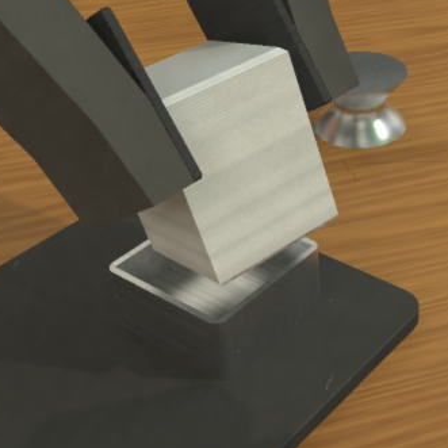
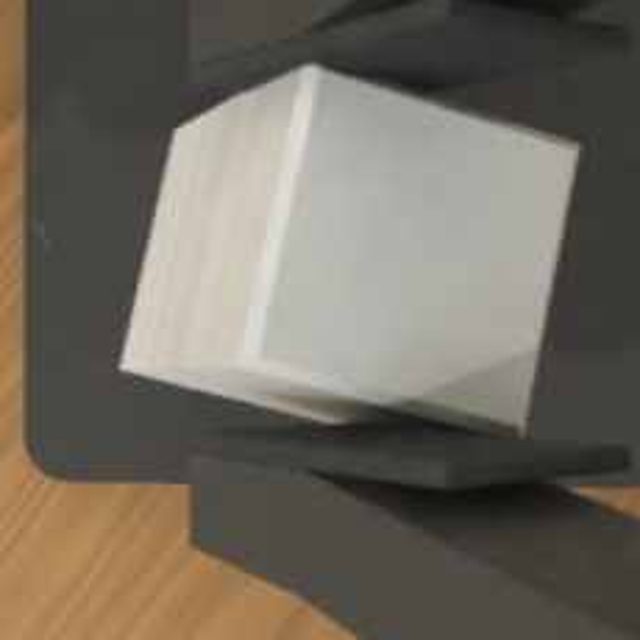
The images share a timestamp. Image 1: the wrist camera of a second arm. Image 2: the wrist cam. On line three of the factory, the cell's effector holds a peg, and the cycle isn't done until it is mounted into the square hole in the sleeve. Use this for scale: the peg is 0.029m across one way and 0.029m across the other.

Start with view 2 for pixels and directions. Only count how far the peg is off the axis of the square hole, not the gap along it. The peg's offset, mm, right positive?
-6.8 mm
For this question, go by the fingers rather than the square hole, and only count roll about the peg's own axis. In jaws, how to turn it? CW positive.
-14°
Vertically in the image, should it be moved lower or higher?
Higher
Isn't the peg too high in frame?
No
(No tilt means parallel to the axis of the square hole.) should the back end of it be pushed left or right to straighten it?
left
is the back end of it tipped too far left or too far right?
right
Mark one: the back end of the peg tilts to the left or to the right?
right
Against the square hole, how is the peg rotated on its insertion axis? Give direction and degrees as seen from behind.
Clockwise 14°
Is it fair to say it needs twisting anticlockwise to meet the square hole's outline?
Yes
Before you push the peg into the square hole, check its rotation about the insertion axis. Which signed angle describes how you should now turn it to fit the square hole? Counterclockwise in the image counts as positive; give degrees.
+14°
